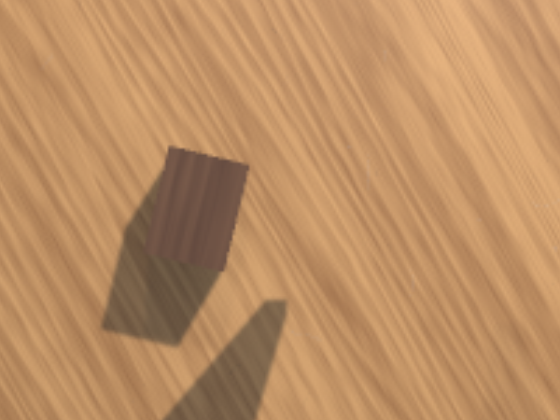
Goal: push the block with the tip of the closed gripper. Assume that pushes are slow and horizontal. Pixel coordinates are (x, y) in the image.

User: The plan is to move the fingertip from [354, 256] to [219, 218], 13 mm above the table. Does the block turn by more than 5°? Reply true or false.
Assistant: false
